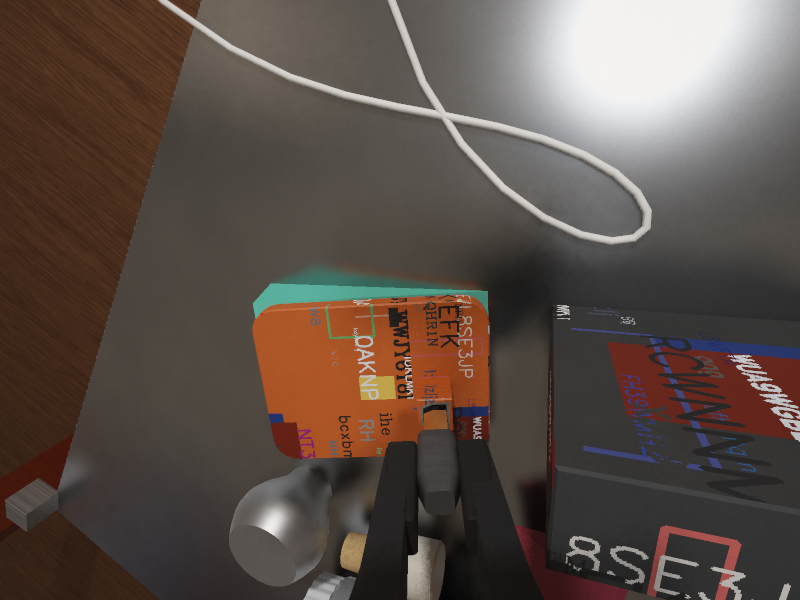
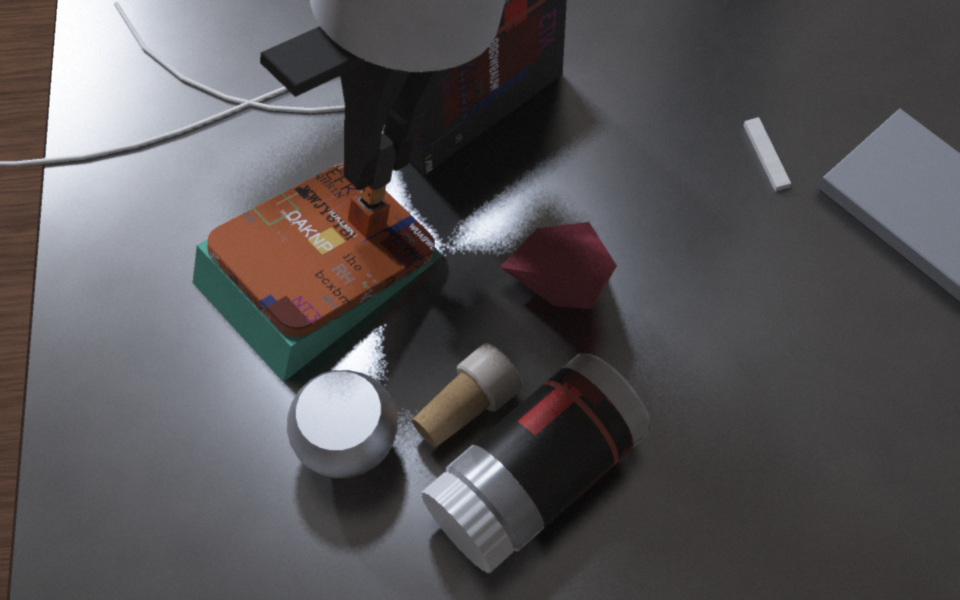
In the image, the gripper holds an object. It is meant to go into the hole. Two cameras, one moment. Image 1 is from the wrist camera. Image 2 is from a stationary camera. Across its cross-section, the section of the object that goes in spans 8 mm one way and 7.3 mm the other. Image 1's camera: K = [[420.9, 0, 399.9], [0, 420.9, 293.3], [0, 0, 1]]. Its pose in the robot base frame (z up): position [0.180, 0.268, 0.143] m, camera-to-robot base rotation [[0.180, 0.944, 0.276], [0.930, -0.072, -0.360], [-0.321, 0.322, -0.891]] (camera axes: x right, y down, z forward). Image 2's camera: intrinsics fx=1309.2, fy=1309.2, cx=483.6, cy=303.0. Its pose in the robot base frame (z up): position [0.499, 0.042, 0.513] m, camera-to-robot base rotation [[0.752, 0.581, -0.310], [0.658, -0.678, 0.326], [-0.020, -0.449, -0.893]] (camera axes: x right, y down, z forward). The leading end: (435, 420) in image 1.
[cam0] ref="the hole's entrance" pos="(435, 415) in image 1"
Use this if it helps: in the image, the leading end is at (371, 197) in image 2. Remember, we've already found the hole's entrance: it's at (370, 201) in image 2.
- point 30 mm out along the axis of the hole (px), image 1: (438, 482)
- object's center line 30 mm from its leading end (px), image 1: (439, 488)
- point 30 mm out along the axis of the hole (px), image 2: (379, 153)
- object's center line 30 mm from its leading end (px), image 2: (380, 149)
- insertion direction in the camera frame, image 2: [-0.19, 0.60, 0.78]
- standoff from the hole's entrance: 2.4 mm
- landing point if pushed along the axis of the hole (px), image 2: (370, 201)
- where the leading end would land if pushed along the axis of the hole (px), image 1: (435, 415)

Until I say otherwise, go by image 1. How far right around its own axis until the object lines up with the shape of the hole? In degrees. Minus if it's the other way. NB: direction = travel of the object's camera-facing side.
0

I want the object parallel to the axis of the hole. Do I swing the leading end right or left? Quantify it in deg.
0°

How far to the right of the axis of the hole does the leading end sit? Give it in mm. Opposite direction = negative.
0.0

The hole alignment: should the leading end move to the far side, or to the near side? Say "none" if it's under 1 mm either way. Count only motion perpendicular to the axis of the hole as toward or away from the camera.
none
